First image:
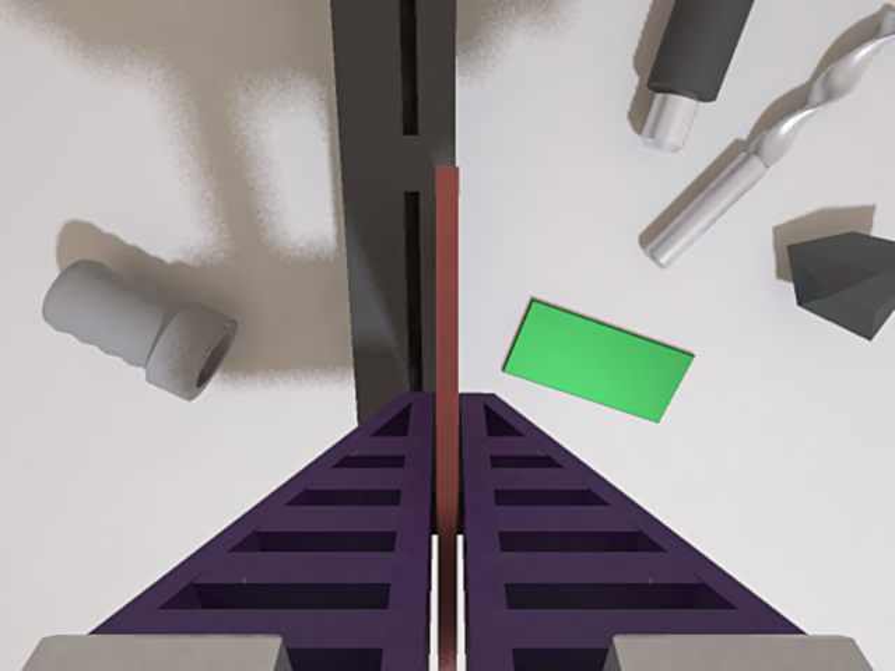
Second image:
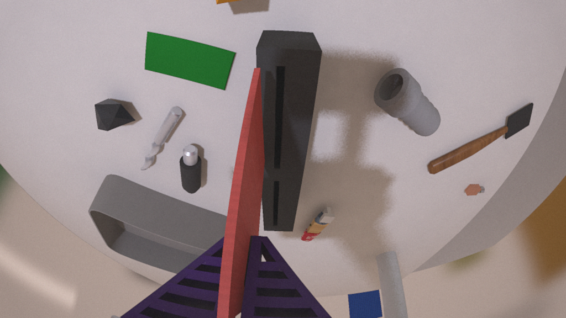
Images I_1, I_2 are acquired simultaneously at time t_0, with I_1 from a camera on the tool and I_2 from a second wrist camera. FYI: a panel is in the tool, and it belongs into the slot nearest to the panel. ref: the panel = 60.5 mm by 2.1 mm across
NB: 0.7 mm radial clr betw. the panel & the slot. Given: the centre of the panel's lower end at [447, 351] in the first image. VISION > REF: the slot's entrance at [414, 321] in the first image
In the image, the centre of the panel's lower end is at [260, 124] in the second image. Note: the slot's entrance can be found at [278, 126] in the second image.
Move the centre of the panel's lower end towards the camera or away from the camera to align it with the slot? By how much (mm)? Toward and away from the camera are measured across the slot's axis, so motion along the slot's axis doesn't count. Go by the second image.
4.9 mm away

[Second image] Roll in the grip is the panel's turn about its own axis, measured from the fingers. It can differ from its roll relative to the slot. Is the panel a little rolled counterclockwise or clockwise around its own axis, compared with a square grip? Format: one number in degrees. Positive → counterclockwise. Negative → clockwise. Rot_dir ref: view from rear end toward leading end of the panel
0

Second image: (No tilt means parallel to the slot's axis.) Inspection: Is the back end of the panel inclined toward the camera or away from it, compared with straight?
The back end is inclined 11° away from the camera.

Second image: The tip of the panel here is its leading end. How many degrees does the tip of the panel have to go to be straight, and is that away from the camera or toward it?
11°, away from the camera

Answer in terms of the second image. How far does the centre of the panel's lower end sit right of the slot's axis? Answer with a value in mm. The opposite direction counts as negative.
-8.5

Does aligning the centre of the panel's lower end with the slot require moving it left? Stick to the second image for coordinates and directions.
no
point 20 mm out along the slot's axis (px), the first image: [407, 350]
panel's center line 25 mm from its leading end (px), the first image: [447, 373]
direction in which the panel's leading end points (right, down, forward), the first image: [0.00, -0.14, 0.99]
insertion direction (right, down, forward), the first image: [0.01, -0.33, 0.94]
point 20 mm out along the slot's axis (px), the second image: [277, 156]
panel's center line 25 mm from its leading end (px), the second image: [254, 173]
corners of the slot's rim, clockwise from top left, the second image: [276, 66], [285, 66], [280, 169], [274, 168]
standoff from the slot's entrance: 5.9 mm
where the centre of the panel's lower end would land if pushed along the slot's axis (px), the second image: [261, 116]
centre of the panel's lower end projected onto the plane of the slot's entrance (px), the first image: [447, 342]
